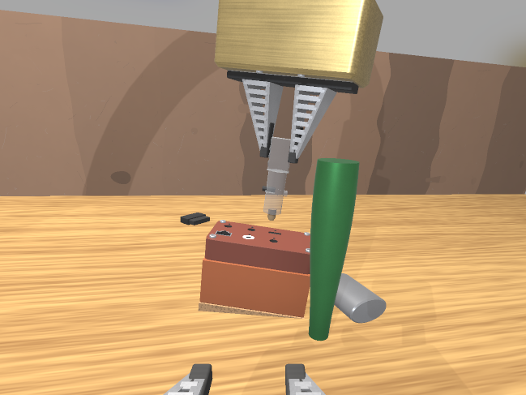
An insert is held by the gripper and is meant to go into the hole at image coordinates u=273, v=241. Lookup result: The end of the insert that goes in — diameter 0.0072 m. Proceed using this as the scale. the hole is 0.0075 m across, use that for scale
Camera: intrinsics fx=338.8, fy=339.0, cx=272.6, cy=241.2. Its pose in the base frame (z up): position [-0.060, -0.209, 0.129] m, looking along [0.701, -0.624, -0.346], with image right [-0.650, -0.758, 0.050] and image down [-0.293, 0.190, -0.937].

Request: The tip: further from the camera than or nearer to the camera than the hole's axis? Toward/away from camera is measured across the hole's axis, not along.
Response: Further
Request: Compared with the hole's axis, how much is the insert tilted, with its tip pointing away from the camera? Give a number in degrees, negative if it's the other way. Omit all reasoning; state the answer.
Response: 0
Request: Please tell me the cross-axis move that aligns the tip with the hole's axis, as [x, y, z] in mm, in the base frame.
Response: [-10.4, 3.1, -0.4]
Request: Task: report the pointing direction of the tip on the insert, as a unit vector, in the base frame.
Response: [0.06, 0.06, -1.00]
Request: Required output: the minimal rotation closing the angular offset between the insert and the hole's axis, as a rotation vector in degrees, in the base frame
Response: [0, 0, 0]
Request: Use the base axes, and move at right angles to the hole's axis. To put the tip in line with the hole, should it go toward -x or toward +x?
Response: -x
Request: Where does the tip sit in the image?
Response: (271, 219)
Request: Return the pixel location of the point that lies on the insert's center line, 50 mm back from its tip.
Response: (278, 163)
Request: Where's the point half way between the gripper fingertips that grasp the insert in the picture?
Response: (278, 159)
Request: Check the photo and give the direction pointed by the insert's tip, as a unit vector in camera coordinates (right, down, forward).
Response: [-0.14, 0.93, 0.35]
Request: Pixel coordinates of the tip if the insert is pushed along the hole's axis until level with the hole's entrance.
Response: (268, 236)
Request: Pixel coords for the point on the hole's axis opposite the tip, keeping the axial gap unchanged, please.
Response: (276, 223)
